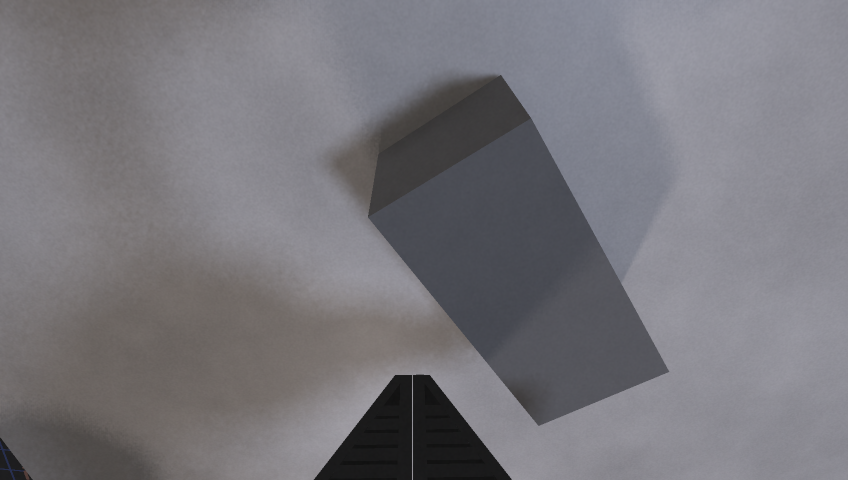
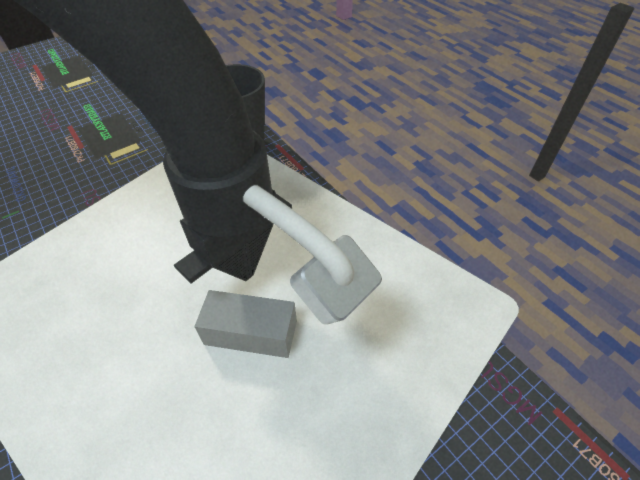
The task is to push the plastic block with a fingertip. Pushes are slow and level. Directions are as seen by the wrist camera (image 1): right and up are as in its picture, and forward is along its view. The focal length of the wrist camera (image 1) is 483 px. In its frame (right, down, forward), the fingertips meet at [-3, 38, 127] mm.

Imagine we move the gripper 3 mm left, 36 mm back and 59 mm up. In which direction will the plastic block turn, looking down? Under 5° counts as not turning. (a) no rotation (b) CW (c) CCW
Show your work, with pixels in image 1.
The push goes from [412, 383] to [393, 126].
In image 1, it goes mostly up.
The center of mass is at [520, 260]. Projected to the push's height, it's at [530, 289].
The push's line passes left of the center of mass.
Pushing up, left of the center of mass, turns it clockwise.
Answer: b

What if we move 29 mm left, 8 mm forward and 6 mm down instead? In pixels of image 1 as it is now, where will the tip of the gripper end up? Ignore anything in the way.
[309, 397]
